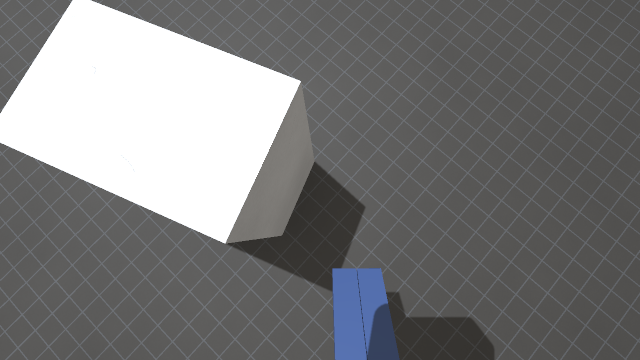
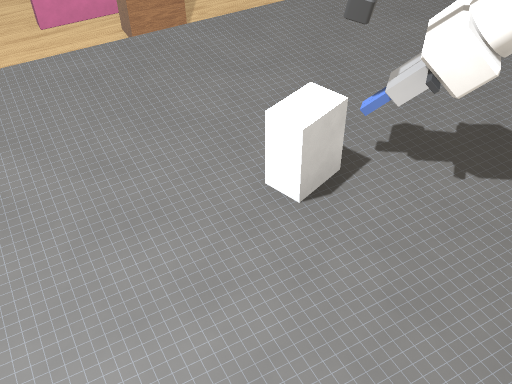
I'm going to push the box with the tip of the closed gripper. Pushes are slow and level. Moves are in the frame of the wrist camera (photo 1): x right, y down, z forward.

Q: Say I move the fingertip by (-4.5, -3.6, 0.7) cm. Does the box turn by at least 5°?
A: No.
